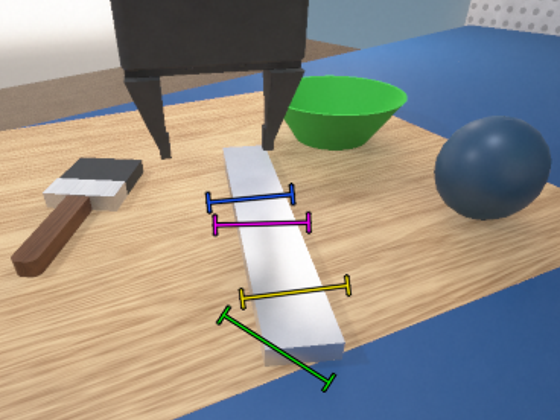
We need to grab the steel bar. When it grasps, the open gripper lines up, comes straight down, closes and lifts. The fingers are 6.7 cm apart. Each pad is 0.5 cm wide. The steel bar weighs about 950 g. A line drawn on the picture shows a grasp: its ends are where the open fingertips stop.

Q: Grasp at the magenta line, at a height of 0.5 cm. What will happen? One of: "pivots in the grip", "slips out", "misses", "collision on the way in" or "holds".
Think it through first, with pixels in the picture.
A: Open fingertips: [215, 225] and [308, 222]
Way in: clear.
The fingers overlap it by 0.7 cm from their tips.
Width at the pads: 3.9 cm
Once gripped, the pads press on it about 5° from head-on.
Weight: about 950 g
Center of mass: [264, 221], 0.3 cm horizontally from the middle of where it's gripped
The pads can hold that.
Answer: holds
